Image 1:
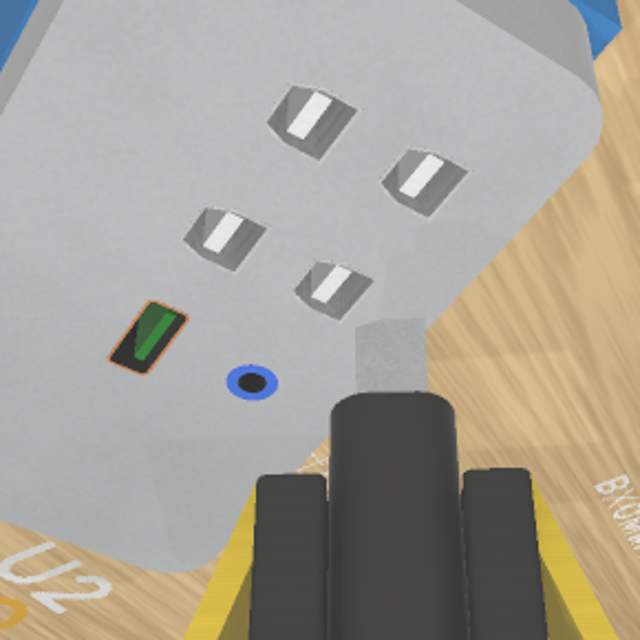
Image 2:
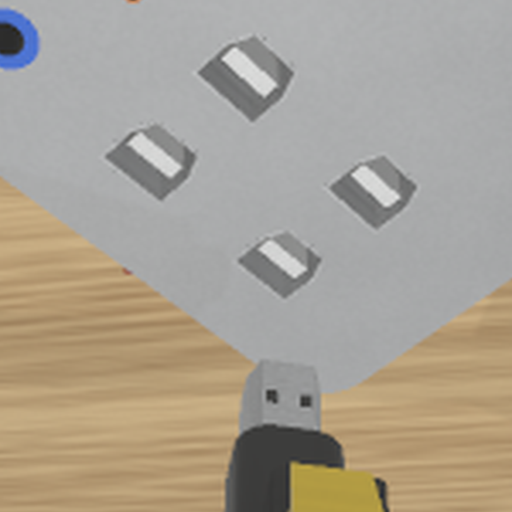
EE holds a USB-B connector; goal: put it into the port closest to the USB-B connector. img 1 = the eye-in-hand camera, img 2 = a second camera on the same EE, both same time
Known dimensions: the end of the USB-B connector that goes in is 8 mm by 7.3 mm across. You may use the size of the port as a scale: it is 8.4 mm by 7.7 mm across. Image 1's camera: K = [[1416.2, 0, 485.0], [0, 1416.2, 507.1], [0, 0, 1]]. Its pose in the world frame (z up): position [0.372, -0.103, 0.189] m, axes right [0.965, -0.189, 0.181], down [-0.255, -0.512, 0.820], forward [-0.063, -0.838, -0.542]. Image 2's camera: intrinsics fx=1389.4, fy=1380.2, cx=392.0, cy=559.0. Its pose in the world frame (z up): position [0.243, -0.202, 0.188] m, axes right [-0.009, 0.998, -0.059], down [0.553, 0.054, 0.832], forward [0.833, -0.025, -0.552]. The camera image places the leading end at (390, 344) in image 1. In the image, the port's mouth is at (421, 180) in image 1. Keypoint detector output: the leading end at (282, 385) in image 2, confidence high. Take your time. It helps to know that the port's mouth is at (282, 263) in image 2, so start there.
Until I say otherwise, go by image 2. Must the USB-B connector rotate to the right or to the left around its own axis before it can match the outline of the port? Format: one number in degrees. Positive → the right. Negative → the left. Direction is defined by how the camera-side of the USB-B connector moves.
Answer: 34
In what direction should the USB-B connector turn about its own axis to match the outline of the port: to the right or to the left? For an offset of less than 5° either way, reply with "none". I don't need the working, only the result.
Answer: right
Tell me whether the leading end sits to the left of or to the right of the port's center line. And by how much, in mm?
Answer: left, 0.1 mm
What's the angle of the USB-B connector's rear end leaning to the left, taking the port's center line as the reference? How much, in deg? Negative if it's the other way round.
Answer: 0
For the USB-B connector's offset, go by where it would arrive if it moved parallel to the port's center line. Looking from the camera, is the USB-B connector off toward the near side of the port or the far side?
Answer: Near side
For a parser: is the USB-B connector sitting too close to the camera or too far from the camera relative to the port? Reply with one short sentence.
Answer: It is too close to the camera.
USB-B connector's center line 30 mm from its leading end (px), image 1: (397, 568)
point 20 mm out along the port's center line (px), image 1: (427, 296)
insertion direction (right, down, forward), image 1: [-0.06, -0.78, 0.62]
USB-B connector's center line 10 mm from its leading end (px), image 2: (283, 452)
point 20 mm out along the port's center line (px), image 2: (283, 374)
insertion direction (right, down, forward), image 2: [-0.05, -0.77, 0.63]
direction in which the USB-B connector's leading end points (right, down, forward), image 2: [-0.06, -0.77, 0.63]
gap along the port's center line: 26.4 mm
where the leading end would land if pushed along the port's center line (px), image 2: (281, 234)
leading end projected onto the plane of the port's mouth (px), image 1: (386, 187)
